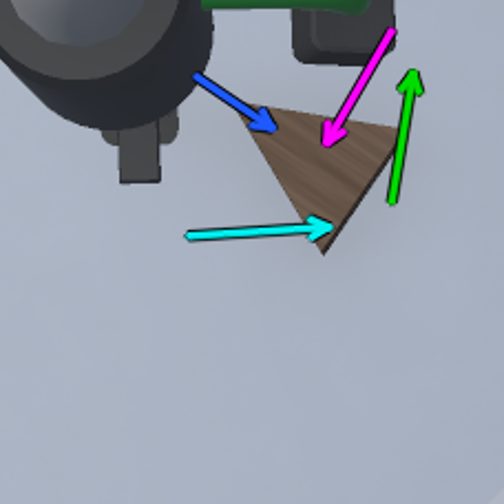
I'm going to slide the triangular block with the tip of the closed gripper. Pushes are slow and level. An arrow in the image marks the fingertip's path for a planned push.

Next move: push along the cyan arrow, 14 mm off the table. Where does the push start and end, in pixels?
From (189, 235) to (328, 227)

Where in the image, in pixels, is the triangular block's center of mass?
(320, 164)

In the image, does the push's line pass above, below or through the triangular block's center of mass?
Below it

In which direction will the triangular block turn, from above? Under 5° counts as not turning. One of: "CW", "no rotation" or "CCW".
CCW
